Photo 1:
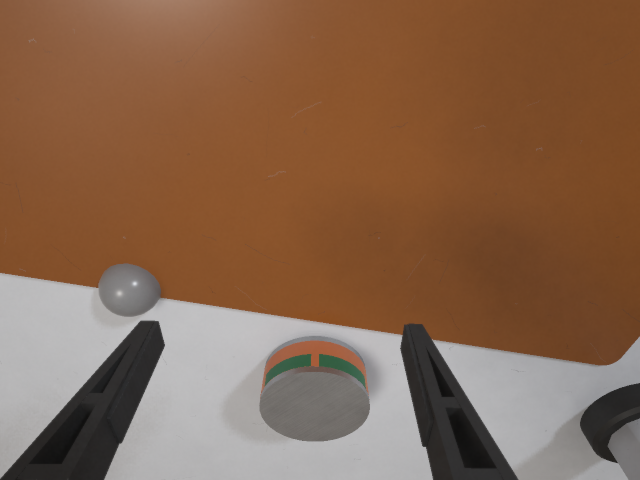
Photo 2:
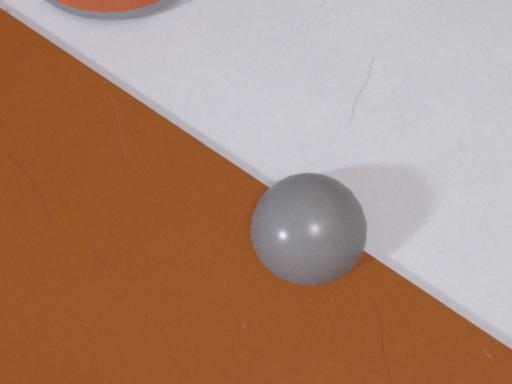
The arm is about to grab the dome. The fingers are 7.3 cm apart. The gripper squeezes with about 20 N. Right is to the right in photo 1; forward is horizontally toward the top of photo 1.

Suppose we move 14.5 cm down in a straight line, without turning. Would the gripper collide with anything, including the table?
Yes
